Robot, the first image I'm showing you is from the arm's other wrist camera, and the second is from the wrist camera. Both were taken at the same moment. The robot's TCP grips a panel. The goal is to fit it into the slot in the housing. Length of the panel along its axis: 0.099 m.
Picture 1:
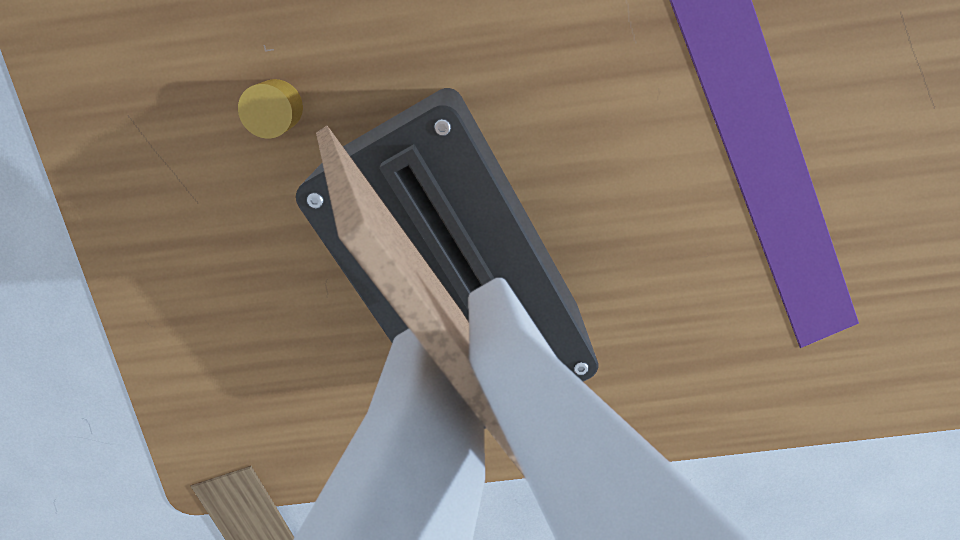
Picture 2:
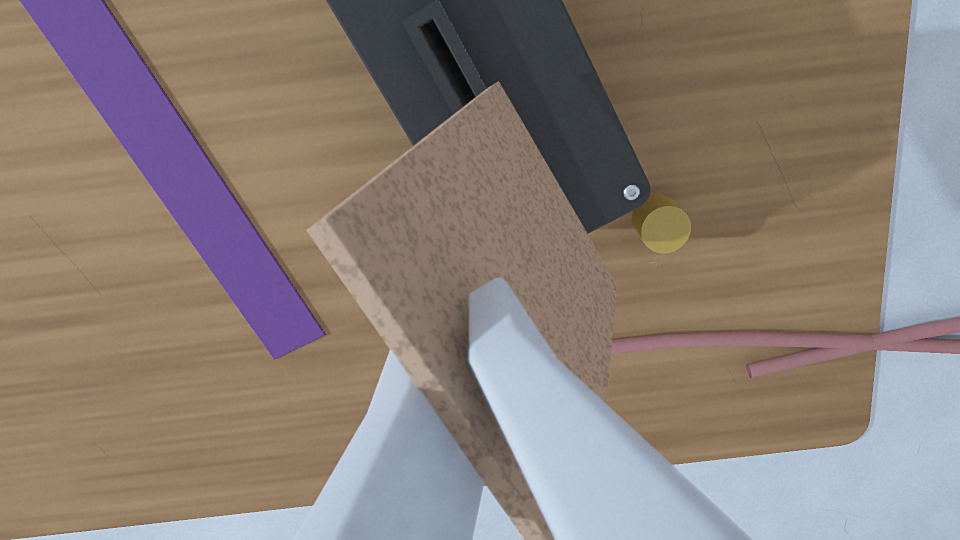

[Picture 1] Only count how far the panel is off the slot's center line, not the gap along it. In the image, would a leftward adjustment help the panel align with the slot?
No
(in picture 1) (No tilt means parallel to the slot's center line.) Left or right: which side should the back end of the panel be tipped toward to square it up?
Left
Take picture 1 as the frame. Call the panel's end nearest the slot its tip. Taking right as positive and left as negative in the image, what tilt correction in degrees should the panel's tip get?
13°
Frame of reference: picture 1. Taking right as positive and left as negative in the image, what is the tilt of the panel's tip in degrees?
-13°
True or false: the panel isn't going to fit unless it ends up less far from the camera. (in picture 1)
False
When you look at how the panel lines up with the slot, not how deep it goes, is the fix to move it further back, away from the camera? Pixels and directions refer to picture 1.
Yes
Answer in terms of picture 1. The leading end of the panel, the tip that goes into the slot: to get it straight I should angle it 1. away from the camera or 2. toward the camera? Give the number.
2
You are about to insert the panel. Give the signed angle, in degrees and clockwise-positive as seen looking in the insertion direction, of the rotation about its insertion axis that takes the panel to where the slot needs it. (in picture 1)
+3°
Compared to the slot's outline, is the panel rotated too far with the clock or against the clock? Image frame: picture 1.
against
